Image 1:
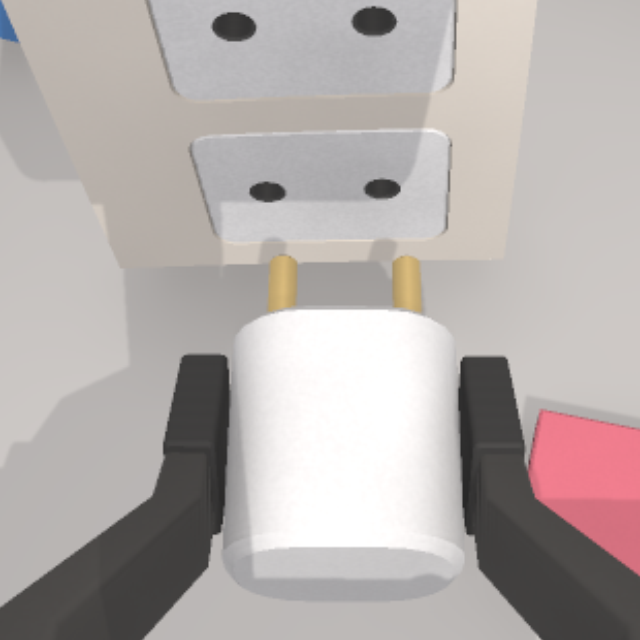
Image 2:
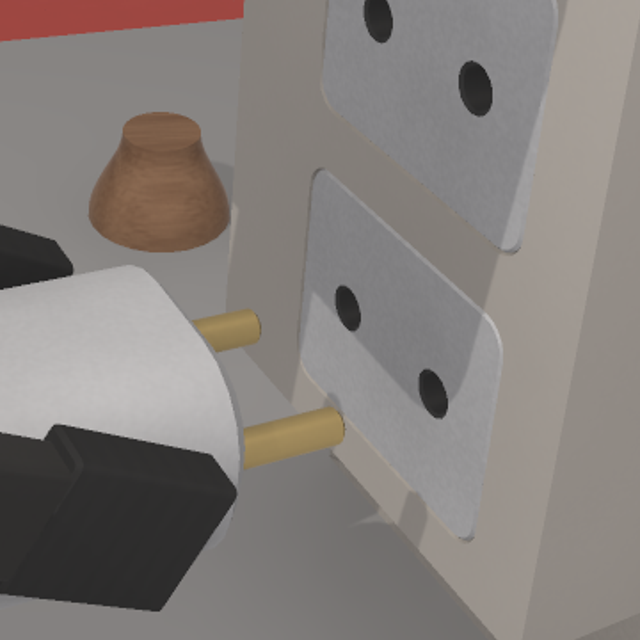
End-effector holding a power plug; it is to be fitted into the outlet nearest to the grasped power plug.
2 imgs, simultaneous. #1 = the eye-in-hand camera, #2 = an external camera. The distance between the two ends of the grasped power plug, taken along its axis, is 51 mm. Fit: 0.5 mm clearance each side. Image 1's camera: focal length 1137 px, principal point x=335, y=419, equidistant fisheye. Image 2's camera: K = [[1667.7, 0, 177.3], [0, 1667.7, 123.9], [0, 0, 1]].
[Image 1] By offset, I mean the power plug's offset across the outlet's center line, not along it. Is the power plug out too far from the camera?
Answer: No

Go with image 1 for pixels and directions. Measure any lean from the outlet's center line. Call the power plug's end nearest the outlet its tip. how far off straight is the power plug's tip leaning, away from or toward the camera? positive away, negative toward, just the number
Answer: +4°

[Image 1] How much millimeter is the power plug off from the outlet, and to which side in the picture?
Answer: 3 mm to the right

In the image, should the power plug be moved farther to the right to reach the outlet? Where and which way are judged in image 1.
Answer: No

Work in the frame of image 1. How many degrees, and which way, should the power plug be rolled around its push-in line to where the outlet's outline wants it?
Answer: 3° counterclockwise.

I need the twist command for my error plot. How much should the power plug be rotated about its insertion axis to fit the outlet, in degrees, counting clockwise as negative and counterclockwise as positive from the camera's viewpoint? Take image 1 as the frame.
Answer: 3°
